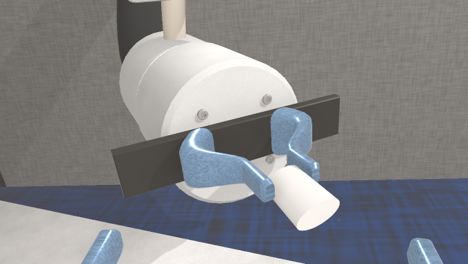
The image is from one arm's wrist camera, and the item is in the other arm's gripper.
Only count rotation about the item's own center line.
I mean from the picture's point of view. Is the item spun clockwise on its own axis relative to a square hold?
no
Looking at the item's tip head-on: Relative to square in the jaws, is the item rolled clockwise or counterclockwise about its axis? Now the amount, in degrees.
counterclockwise, 19°
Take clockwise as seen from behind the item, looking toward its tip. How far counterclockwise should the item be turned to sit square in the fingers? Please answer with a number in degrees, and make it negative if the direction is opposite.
+19
